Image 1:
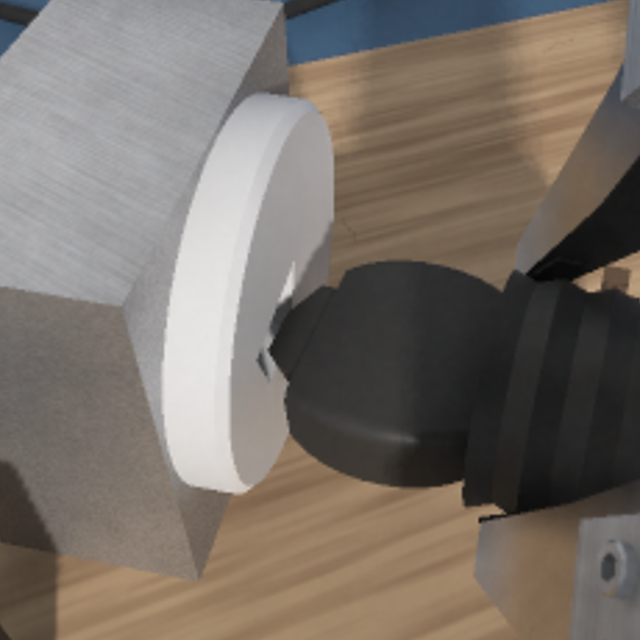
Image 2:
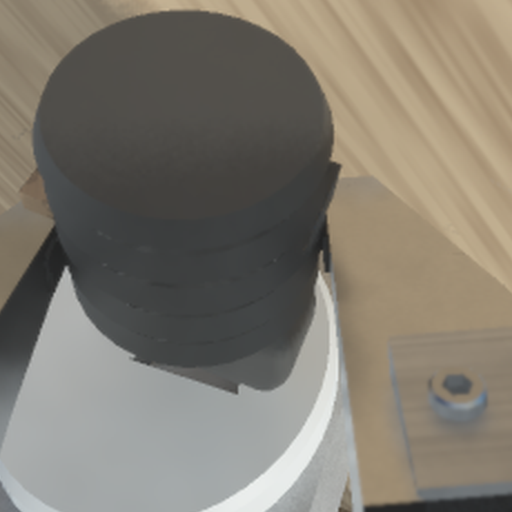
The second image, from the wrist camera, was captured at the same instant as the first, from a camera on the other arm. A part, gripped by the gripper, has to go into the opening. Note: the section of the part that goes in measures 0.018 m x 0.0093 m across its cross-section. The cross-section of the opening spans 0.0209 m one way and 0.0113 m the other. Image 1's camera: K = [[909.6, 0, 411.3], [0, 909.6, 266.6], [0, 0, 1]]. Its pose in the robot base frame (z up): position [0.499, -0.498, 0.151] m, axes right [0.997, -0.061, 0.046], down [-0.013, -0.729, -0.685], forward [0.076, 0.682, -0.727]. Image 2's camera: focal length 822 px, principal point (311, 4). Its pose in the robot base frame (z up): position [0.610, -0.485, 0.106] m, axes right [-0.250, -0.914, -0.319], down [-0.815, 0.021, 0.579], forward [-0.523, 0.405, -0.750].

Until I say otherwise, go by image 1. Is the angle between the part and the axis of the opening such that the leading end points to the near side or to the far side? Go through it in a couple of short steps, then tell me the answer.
If it were straight, the part would be seen about 78° from end-on
It's seen about 70° from end-on
Its back end leans 78 - 70 = 8° to the near side, so its leading end points to the far side
Answer: far side
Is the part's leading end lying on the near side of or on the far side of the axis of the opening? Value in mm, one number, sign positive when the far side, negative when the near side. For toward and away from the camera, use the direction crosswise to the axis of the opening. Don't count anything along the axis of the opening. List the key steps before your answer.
Image 1: leading end at (279, 340), opening at (278, 331)
Image 2: leading end at (204, 350), opening at (196, 347)
Let g be the gap along the axis, d the offset away from image 1's camera, and s the offset downward in image 1
s ≈ 1.3 mm
In image 1 it looks 0.4 mm out along the axis: 0.98 g + 0.22 d = 0.4
In image 2 it looks -0.8 mm out along the axis: 0.52 g + 0.85 d + 0.03 s = -0.8
Solving: g = 0.7 mm, d = -1.4 mm
Answer: -1.4
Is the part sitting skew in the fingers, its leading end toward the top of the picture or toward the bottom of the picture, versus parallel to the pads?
up
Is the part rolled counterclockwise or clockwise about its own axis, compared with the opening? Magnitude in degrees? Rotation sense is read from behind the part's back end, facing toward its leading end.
clockwise, 2°
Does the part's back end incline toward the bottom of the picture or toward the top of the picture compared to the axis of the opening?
down
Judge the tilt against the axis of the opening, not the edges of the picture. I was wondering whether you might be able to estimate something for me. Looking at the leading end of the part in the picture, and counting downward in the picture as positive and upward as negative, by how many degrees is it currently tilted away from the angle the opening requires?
-2°
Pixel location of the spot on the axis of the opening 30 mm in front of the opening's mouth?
(465, 363)
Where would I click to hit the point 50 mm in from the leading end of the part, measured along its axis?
(599, 408)
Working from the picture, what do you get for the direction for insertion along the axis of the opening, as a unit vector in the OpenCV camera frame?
[-0.98, -0.16, 0.09]
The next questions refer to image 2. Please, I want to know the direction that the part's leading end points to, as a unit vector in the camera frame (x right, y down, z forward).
[-0.05, 0.73, 0.69]
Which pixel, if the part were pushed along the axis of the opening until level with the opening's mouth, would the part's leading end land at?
(205, 352)
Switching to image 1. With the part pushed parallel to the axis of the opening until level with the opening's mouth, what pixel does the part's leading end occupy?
(275, 339)
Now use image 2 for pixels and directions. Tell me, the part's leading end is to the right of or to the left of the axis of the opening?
right
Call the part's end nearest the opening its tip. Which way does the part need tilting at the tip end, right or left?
Right
